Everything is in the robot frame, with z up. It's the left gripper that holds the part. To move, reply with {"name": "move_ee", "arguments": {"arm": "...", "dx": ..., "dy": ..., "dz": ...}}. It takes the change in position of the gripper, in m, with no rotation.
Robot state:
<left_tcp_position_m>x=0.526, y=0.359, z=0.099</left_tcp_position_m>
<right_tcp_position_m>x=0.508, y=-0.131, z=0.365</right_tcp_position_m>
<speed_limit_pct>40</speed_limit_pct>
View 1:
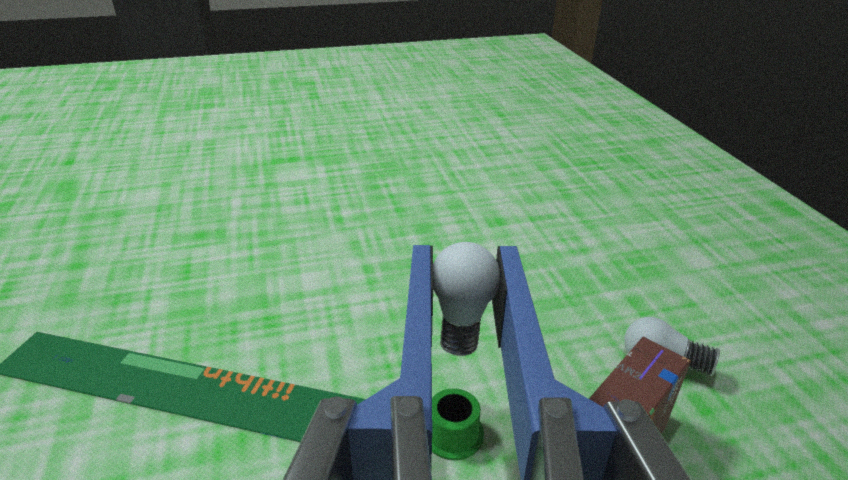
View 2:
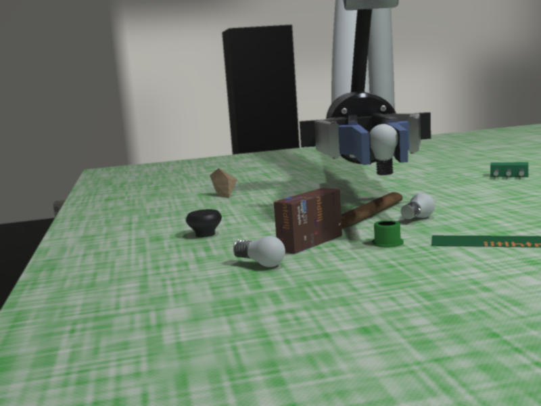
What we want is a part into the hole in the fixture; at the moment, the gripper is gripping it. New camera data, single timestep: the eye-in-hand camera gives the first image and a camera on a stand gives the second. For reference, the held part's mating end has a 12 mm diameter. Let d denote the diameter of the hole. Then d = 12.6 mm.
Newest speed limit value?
40%
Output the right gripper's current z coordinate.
0.365 m
